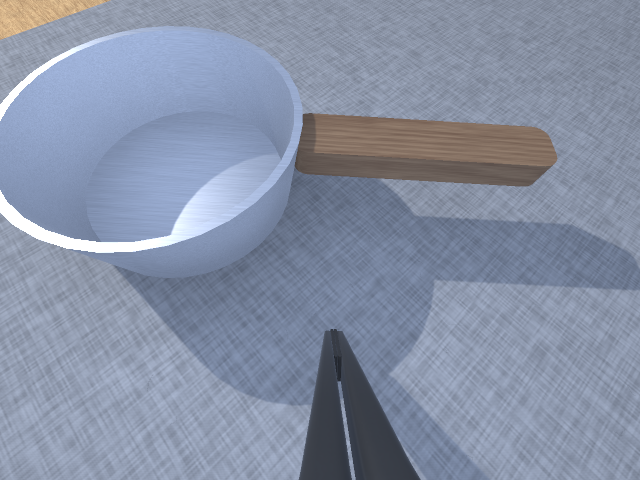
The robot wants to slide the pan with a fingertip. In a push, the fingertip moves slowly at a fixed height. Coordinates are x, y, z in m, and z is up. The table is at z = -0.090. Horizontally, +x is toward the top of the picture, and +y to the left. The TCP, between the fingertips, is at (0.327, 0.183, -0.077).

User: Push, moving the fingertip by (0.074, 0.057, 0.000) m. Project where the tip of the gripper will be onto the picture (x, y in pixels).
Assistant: (214, 181)

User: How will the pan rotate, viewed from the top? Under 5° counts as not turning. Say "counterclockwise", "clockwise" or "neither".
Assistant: neither
